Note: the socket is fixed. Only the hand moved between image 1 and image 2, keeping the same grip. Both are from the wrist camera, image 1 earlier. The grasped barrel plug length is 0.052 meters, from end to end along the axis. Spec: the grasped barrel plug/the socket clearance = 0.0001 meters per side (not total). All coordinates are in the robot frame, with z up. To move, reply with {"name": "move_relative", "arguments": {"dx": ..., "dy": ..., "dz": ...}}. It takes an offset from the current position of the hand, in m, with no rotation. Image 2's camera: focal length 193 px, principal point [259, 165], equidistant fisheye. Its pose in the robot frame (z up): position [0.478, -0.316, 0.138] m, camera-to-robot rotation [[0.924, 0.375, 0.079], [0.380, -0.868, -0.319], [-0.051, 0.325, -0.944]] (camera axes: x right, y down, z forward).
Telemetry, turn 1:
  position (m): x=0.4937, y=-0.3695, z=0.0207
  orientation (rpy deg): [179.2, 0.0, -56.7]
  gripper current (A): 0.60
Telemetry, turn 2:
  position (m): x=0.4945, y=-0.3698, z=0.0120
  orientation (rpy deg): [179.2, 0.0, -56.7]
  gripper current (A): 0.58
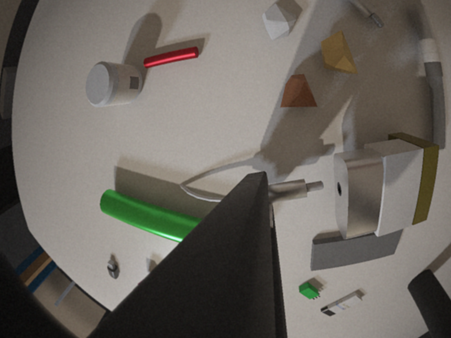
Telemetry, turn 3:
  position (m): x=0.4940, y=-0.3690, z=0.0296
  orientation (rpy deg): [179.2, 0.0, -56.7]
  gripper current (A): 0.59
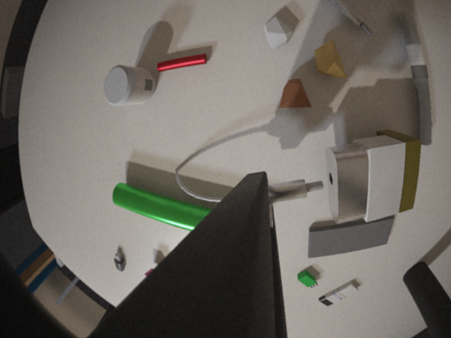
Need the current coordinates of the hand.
x=0.4940, y=-0.3690, z=0.0296

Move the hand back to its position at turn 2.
{"name": "move_relative", "arguments": {"dx": 0.0005, "dy": -0.0008, "dz": -0.0176}}

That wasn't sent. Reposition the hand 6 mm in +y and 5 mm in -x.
{"name": "move_relative", "arguments": {"dx": -0.0050, "dy": 0.0060, "dz": 0.0000}}
